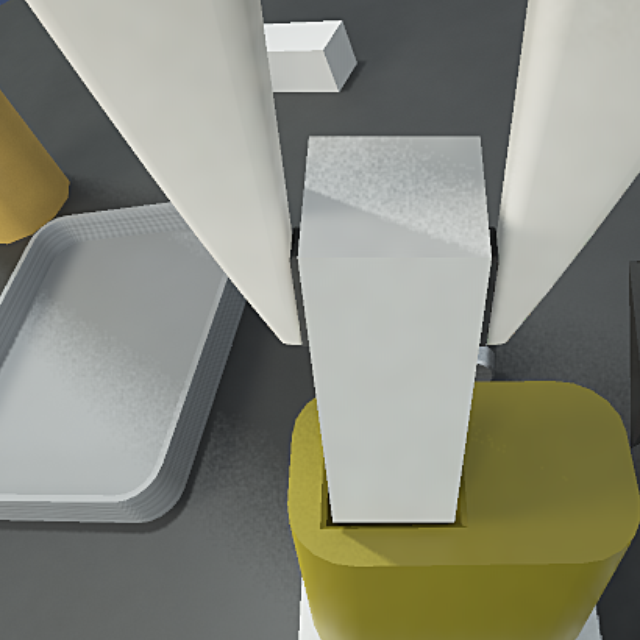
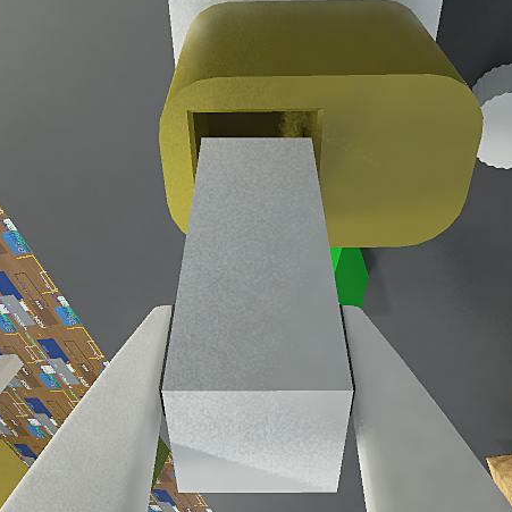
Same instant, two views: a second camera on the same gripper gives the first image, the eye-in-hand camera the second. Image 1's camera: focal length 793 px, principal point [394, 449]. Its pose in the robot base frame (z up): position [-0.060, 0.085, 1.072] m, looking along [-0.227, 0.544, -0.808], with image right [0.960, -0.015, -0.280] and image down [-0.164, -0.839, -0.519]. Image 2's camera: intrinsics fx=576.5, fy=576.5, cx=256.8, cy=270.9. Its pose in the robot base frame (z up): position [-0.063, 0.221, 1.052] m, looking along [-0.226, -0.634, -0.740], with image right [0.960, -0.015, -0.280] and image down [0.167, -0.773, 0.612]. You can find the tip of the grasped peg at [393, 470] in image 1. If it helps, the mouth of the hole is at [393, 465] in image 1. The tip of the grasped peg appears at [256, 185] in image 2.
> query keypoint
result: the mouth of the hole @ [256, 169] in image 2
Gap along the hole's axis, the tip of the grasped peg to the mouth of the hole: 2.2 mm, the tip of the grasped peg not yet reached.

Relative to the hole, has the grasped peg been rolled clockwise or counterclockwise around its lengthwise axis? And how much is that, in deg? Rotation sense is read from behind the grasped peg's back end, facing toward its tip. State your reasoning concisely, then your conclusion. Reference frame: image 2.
Across its tip, its midline runs from [204, 185] to [308, 185]
Matched to the hole, that would run from [205, 186] to [308, 184]
So it's rolled about 1° clockwise
Answer: clockwise, 1 degree
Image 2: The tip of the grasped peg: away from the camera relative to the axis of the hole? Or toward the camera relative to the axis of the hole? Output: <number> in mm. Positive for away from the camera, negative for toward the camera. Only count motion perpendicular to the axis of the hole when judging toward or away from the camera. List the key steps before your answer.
Image 2: tip at [256, 185], hole at [256, 169]
Image 1: tip at [393, 470], hole at [393, 465]
Let g be the gap along the axis, d the offset away from image 2's camera, and s the offset to the right in image 2
s ≈ 0.1 mm
In image 2 it looks 3.2 mm out along the axis: 0.49 g + 0.87 d = 3.2
In image 1 it looks -0.9 mm out along the axis: 0.53 g - 0.85 d = -0.9
Solving: g = 2.2 mm, d = 2.4 mm
Answer: 2.4
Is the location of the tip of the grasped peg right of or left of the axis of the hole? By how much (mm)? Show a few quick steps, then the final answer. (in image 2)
Tip at [256, 185], hole at [256, 169]
Gap along the axis ≈ 2.2 mm
Pushed straight in, it lands at [256, 179]
Its miss has a component of 0.5 px right
Scale that way ≈ 4.85 px/mm
Offset = 0.5 / 4.85 = 0.1 mm
Answer: right, 0.1 mm
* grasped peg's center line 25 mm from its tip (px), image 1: [393, 385]
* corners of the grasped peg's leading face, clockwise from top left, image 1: [337, 422], [449, 422], [454, 521], [332, 521]
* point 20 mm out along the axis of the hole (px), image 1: [393, 401]
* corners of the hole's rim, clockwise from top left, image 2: [192, 114], [318, 113], [312, 217], [201, 219]
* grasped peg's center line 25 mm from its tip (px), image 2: [256, 261]
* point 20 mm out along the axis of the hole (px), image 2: [256, 225]
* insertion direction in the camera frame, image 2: [0.00, -0.63, 0.77]
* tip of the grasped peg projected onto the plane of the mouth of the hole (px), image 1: [393, 476]
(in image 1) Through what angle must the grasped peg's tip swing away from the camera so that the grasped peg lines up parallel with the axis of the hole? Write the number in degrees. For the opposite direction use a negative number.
0
